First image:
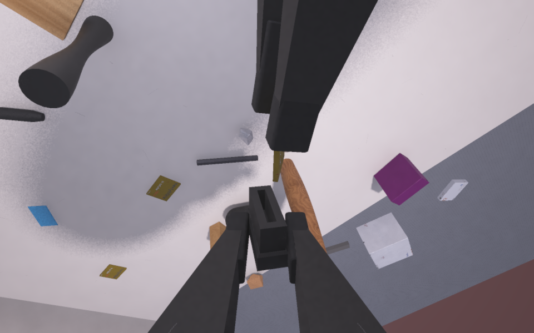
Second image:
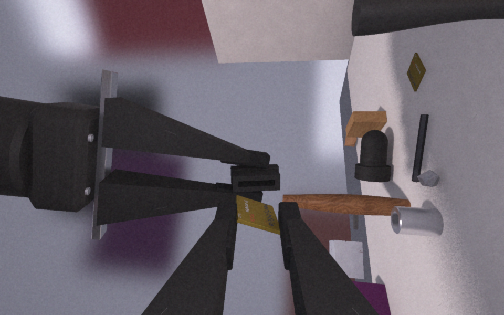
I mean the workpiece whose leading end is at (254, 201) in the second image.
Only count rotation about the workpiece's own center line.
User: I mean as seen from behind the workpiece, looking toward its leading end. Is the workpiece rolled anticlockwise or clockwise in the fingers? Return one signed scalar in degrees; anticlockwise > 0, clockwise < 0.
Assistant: -21
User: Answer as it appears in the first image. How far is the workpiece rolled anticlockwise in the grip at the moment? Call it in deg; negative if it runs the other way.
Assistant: -21
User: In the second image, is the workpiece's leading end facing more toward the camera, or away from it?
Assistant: Away
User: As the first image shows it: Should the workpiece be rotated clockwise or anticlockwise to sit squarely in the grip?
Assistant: Anticlockwise
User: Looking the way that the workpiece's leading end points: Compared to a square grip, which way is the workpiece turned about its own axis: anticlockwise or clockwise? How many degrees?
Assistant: Clockwise, 21°
